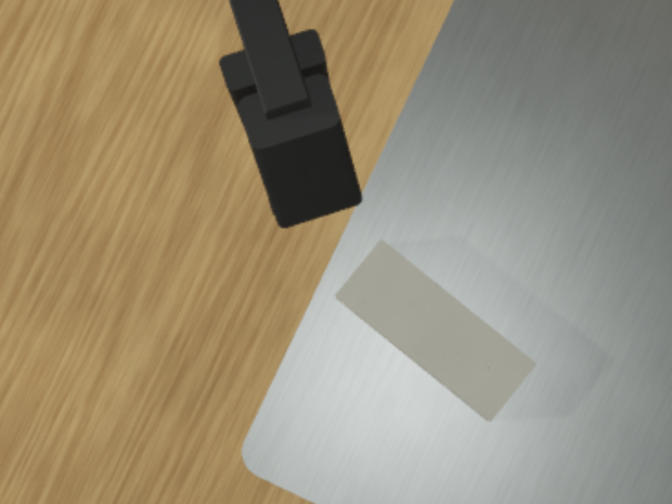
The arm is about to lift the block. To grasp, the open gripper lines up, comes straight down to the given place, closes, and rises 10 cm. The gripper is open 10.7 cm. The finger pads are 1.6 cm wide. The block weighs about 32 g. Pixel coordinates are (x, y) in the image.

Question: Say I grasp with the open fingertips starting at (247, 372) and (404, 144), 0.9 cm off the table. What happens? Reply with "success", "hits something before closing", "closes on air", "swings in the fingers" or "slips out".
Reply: closes on air
